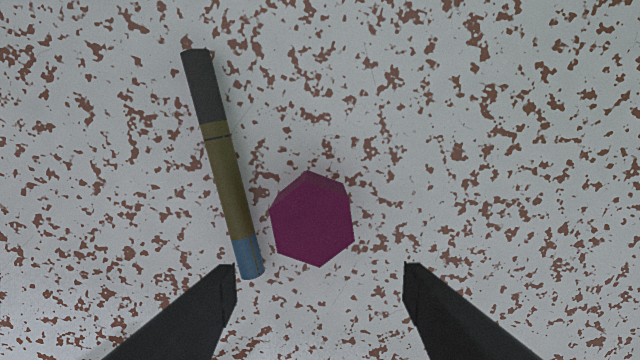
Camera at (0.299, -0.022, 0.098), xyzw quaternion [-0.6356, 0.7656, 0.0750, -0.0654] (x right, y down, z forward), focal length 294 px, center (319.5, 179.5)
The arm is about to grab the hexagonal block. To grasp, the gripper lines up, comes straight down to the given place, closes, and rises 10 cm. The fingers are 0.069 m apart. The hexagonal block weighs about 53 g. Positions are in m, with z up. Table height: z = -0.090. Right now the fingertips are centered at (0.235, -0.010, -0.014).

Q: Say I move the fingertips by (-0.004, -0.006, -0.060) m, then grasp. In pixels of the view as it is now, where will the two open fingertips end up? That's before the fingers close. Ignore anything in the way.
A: (274, 233) and (386, 232)

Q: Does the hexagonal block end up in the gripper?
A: Yes.

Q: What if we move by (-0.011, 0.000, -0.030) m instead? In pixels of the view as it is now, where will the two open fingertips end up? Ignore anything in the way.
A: (257, 270) and (389, 269)
